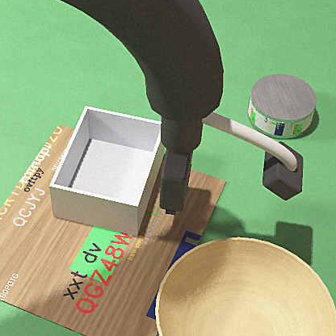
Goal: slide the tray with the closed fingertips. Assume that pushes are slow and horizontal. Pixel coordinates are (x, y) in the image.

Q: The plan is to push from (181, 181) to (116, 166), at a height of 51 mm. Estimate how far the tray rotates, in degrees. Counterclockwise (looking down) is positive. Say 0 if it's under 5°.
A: -7
